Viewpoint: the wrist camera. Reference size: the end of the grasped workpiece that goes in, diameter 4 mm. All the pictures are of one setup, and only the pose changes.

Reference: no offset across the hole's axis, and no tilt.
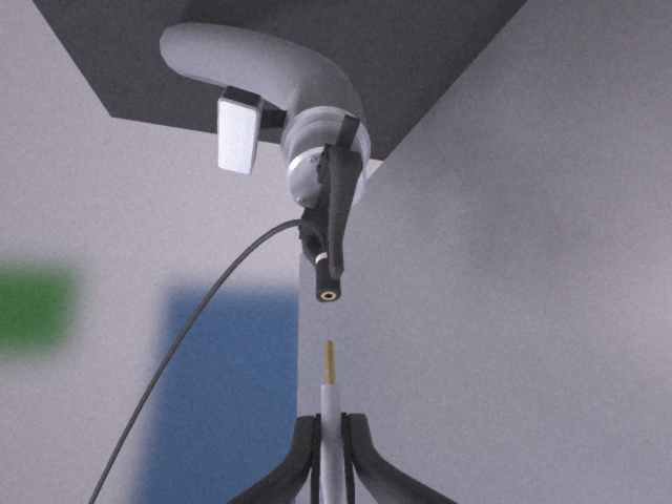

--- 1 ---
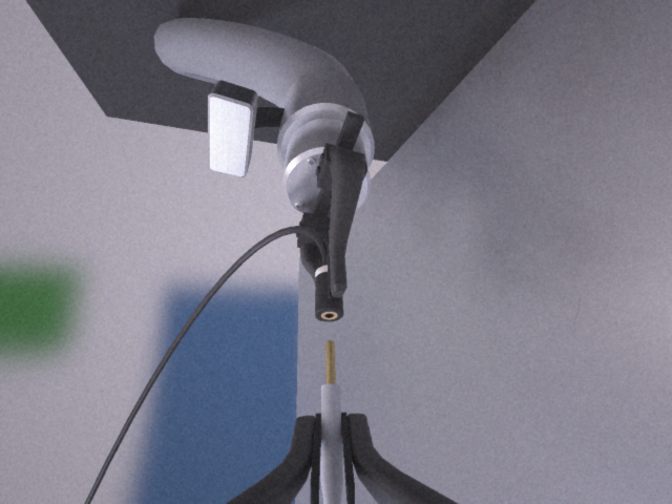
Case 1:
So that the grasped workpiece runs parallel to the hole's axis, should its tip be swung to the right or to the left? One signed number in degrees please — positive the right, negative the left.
-1

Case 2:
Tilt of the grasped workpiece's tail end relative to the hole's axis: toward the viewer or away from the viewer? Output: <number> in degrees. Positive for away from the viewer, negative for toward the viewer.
0

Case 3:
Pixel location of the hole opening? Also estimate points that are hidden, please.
(329, 315)

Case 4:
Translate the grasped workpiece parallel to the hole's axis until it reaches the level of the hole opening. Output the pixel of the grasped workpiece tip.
(329, 324)

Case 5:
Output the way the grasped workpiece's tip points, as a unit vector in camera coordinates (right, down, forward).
[-0.03, -0.75, 0.66]

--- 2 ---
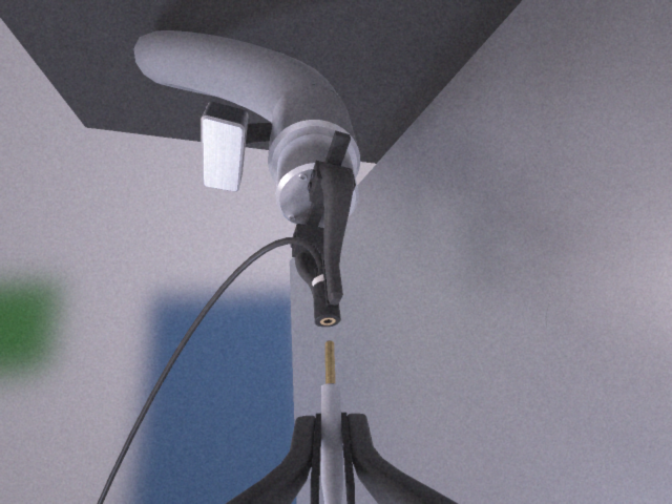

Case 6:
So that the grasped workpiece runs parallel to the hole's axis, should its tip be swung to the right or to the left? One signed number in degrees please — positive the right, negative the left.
-4

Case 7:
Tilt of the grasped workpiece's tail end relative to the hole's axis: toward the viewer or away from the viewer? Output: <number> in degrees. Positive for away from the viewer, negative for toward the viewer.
0

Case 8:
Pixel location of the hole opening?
(327, 321)

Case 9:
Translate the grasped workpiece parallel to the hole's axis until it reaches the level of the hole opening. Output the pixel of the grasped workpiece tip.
(327, 317)

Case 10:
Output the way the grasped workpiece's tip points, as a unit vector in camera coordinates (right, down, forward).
[-0.04, -0.75, 0.66]

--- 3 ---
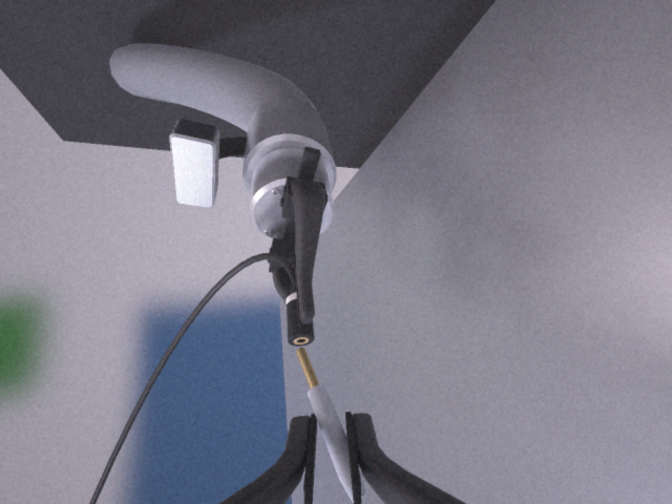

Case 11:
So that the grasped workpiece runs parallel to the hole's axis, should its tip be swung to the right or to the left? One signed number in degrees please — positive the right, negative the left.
17

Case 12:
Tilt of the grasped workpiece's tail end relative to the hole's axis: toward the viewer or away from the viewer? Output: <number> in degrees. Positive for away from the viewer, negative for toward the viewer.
-4

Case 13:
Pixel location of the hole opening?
(301, 340)

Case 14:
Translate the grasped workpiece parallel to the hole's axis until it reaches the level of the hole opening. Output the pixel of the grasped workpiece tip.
(299, 335)

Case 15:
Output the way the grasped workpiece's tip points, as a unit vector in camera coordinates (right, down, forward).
[-0.43, -0.64, 0.63]

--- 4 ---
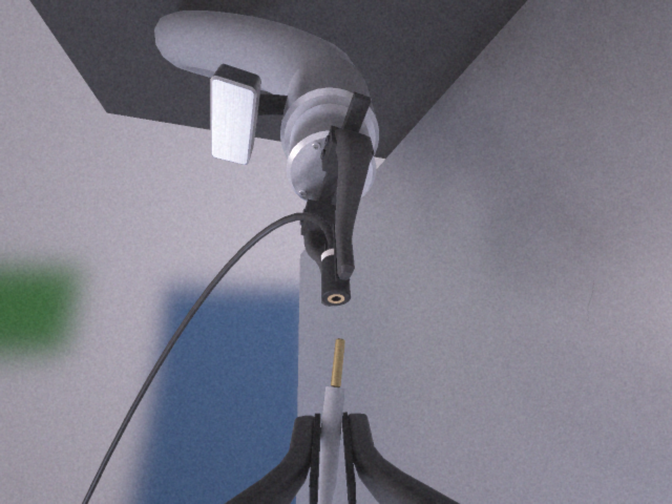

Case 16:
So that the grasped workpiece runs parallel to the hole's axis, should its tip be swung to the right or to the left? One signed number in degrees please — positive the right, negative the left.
-9

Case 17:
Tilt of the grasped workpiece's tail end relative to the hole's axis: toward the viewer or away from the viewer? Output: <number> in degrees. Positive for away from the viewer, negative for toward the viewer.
14

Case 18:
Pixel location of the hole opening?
(336, 298)

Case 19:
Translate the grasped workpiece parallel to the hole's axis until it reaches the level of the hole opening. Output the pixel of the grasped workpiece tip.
(339, 309)

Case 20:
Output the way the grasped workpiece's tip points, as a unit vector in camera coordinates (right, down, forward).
[0.11, -0.89, 0.45]

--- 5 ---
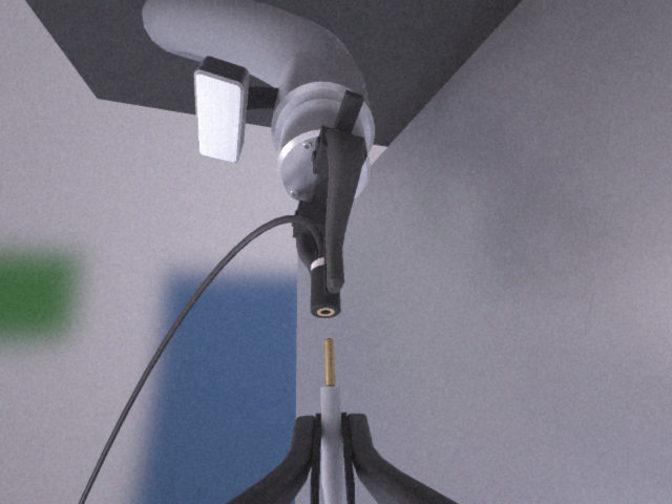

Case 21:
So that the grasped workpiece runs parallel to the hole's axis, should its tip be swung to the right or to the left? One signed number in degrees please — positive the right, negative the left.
0

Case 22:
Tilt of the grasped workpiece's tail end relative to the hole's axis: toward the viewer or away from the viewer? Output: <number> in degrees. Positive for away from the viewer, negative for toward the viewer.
8

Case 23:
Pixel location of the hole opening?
(325, 312)

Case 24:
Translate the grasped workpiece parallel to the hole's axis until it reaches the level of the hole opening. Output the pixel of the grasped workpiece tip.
(328, 322)

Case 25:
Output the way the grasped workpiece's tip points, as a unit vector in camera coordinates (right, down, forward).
[-0.05, -0.87, 0.50]

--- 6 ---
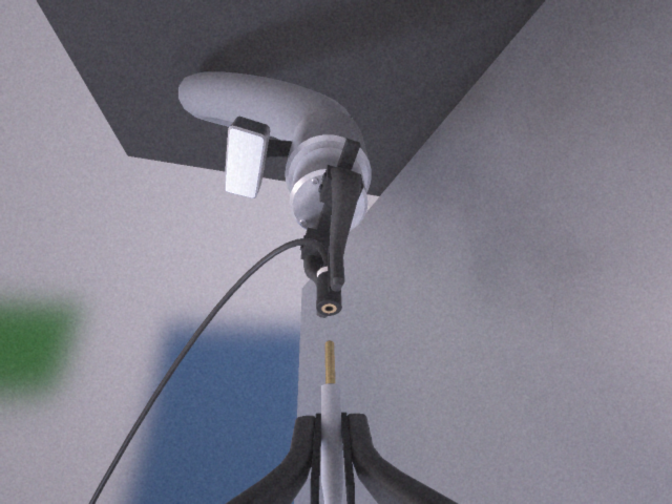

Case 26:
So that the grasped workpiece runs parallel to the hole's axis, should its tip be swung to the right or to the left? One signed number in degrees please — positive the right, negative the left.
1

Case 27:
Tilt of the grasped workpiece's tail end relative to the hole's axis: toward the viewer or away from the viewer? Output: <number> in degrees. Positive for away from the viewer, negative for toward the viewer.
7

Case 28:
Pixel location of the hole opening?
(329, 308)

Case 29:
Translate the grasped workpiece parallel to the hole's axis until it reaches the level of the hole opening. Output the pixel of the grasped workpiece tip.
(329, 308)

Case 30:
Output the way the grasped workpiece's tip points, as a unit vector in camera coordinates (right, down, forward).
[-0.04, -0.75, 0.66]

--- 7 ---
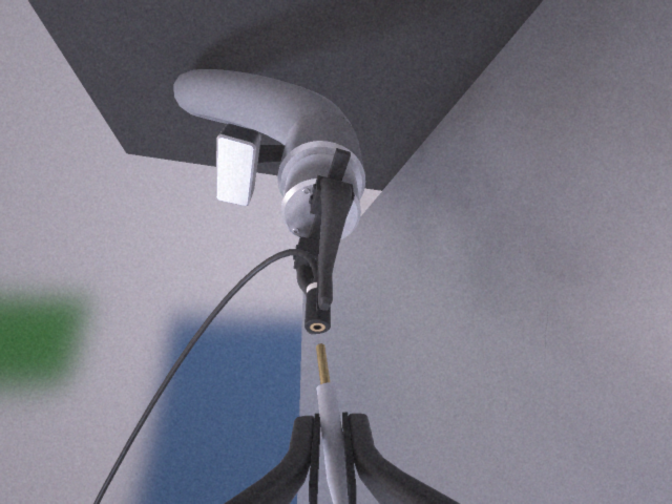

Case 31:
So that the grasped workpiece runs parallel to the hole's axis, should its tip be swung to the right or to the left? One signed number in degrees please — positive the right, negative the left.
8

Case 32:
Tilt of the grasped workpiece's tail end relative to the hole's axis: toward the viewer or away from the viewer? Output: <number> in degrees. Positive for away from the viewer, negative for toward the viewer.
-1

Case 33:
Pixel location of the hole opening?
(317, 327)

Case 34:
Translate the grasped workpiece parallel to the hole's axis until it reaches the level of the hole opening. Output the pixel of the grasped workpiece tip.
(320, 324)

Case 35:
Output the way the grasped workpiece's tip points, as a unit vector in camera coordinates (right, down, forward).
[-0.17, -0.67, 0.72]
